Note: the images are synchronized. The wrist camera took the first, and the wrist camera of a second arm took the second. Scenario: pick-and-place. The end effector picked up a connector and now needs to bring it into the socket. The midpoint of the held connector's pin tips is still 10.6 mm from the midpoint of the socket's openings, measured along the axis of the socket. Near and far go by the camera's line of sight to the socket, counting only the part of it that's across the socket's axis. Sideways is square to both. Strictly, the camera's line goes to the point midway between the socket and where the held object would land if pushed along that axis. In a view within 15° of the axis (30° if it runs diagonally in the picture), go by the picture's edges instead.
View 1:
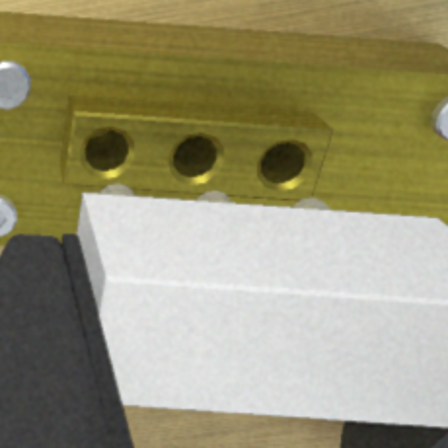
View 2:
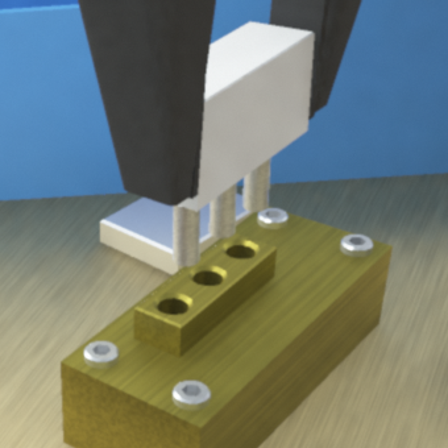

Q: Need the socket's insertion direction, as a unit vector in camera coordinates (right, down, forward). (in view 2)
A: [0.07, 0.82, 0.57]
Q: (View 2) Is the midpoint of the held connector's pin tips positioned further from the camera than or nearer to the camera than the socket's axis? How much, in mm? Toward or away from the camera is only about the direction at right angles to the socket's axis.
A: Nearer, 1.1 mm
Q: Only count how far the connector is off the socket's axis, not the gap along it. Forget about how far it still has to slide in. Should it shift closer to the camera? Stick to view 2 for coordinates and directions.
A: No
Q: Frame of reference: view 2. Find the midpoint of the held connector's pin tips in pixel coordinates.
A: (222, 231)
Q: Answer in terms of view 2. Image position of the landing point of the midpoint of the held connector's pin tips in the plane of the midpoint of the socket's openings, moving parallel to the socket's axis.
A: (218, 279)
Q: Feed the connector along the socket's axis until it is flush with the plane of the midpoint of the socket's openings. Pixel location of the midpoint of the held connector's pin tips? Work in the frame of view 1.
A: (192, 175)
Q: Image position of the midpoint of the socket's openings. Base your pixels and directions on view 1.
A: (196, 159)
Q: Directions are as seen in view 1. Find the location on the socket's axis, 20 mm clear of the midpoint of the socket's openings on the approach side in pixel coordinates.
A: (236, 224)
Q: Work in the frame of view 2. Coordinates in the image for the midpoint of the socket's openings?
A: (208, 275)
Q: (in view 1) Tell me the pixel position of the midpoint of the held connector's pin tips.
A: (211, 208)
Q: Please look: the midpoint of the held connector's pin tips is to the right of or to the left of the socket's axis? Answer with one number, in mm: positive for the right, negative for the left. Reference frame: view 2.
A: 2.1
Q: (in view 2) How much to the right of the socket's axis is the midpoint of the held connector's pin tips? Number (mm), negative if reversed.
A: 2.1
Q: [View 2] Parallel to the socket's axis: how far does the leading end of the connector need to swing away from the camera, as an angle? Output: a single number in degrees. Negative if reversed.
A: 1
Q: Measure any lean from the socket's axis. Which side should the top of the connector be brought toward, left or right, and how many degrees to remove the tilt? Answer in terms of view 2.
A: Right, 2°
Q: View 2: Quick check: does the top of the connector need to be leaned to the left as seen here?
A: No.
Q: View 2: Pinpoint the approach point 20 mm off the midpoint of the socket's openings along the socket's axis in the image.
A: (213, 184)
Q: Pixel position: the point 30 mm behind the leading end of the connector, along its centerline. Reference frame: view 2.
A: (225, 79)
